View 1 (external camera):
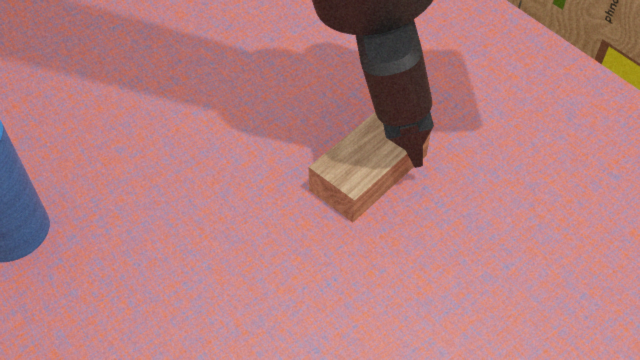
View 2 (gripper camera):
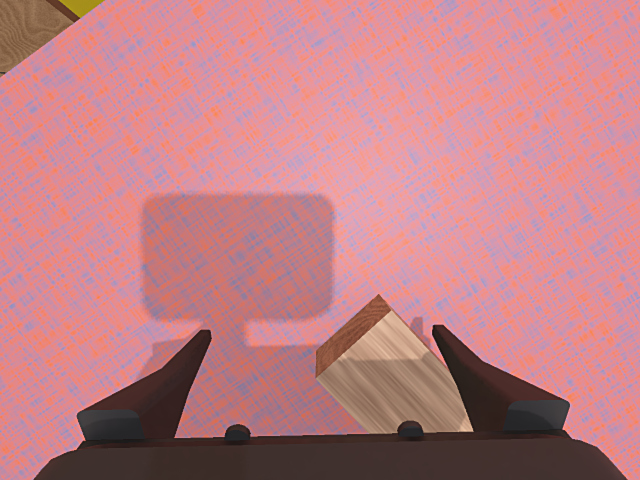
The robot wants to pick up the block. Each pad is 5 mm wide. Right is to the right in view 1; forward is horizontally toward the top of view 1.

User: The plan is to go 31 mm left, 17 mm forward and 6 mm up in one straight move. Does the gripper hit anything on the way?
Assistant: Yes
